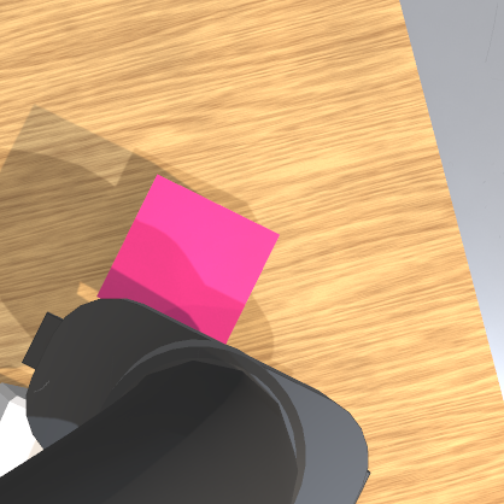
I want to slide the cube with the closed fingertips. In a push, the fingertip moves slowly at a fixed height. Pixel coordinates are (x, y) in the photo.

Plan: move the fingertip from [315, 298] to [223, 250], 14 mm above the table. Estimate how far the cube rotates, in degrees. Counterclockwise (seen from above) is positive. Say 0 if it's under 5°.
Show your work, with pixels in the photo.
In the photo, it goes mostly left.
The center of mass is at [188, 267].
The push's line passes above the center of mass.
Pushing left, above the center of mass, turns it counterclockwise.
Answer: 19
